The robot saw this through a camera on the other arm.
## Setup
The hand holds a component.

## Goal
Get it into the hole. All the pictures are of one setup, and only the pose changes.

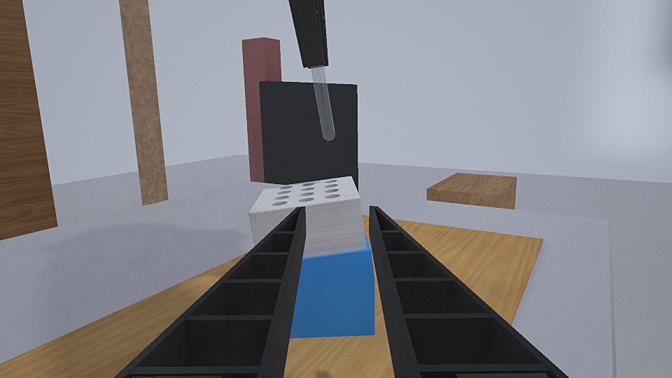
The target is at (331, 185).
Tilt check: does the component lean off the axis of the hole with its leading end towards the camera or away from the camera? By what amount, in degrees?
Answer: Away, 9°
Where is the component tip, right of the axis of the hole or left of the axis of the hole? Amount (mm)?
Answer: Right, 3.3 mm

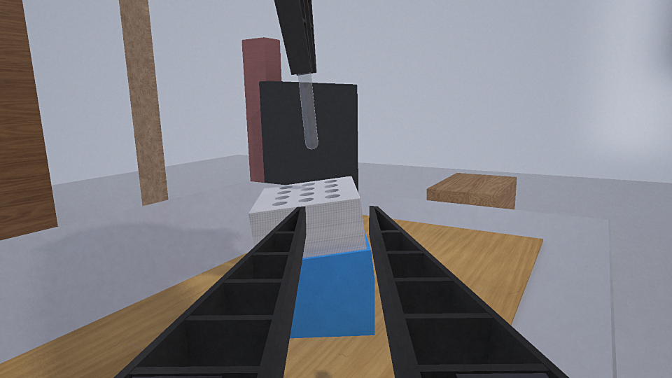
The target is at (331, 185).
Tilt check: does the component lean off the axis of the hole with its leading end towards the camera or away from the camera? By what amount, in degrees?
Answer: Towards, 7°
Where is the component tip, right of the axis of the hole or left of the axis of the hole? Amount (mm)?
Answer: Left, 8.8 mm

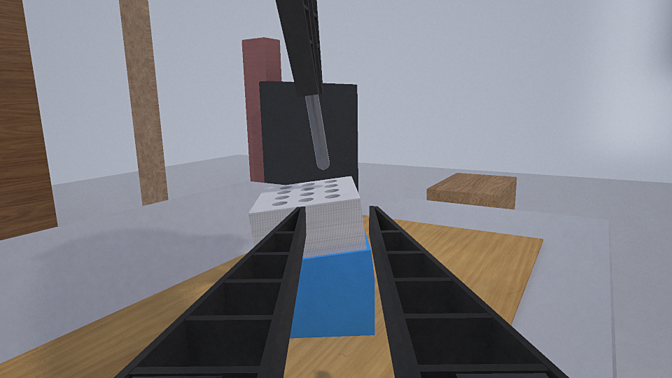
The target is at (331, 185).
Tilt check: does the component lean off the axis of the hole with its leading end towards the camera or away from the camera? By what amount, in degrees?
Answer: Away, 6°
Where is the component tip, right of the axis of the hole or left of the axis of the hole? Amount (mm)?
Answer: Left, 3.0 mm

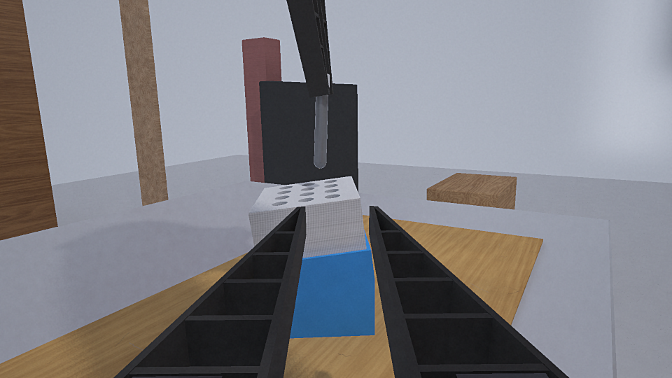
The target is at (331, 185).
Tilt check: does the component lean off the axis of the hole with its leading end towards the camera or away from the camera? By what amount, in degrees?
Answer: Towards, 14°
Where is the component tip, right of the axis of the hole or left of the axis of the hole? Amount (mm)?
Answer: Left, 5.7 mm

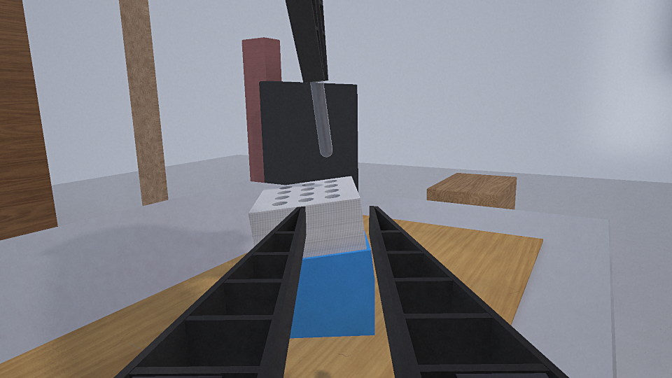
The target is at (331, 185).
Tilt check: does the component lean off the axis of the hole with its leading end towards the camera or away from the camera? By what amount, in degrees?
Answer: 0°
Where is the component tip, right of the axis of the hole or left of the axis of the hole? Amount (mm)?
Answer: 0.0 mm

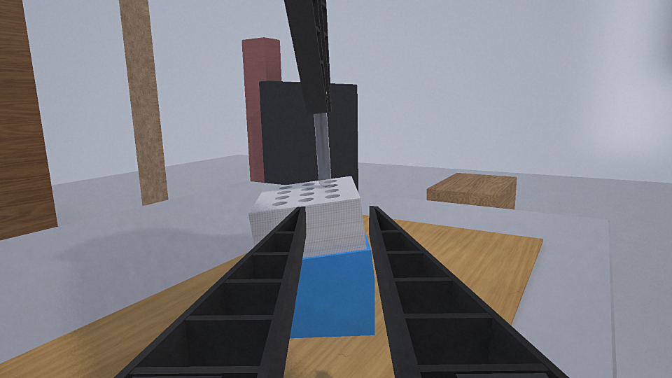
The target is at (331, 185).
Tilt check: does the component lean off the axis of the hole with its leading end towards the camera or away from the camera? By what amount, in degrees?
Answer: Away, 1°
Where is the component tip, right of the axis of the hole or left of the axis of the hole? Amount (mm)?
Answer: Left, 3.8 mm

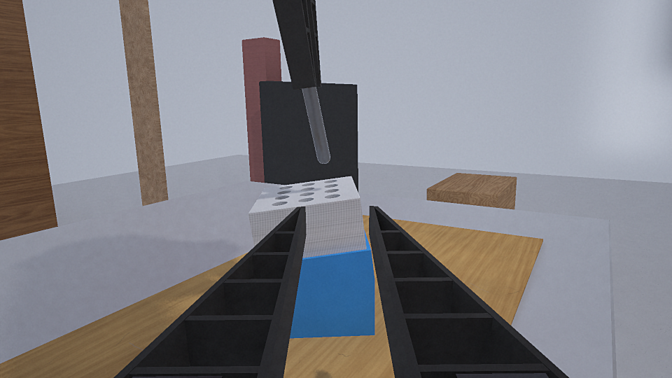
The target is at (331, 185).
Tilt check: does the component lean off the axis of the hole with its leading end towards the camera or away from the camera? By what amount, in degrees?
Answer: Away, 14°
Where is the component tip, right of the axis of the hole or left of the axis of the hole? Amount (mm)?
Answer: Left, 1.9 mm
